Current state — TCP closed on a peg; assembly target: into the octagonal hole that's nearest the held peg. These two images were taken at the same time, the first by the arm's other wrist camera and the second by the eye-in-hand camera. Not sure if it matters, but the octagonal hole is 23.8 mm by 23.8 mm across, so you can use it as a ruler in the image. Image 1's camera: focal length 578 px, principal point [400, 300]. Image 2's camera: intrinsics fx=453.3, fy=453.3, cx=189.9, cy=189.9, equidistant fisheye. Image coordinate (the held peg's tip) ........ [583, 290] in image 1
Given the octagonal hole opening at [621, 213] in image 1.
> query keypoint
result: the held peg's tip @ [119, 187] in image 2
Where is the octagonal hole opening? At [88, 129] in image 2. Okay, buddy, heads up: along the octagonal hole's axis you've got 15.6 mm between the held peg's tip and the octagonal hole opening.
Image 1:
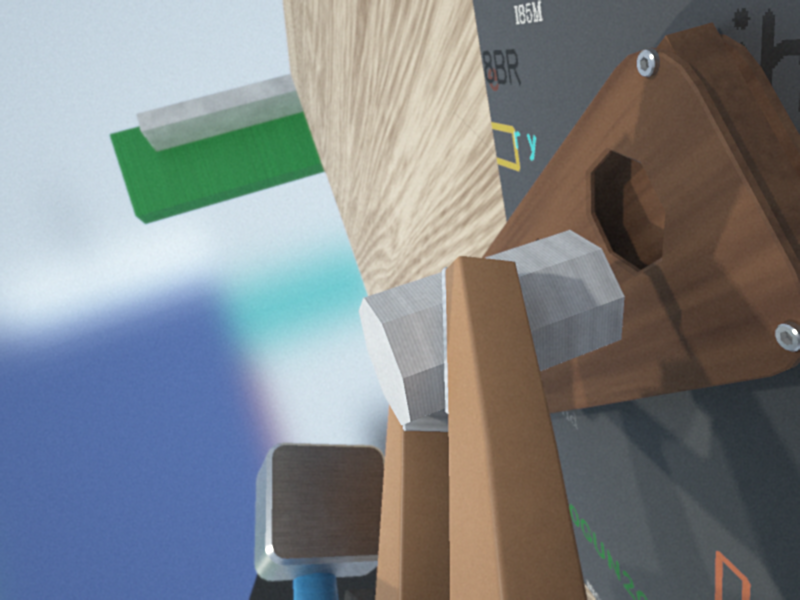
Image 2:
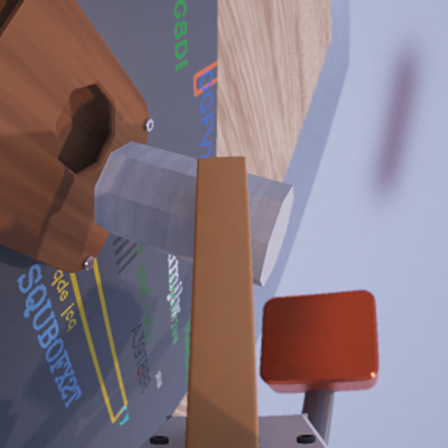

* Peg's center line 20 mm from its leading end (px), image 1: [491, 323]
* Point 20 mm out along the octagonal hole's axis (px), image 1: [533, 242]
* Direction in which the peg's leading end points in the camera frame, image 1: [0.92, -0.31, 0.24]
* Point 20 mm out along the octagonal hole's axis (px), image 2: [150, 142]
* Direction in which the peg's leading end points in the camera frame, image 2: [-0.90, -0.27, 0.33]
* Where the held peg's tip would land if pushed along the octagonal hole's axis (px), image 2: [73, 174]
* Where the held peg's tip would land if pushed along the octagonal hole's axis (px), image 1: [654, 265]
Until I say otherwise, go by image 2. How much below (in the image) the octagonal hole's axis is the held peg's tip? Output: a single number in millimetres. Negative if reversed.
13
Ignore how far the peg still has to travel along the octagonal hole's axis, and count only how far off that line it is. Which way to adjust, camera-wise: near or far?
Far.
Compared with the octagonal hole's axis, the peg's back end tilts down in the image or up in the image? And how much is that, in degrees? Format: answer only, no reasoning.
1.9° down
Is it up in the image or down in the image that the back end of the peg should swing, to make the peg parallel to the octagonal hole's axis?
Up
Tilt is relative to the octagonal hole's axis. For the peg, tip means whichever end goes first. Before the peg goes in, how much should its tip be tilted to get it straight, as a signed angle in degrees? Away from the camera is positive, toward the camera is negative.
+3.7°
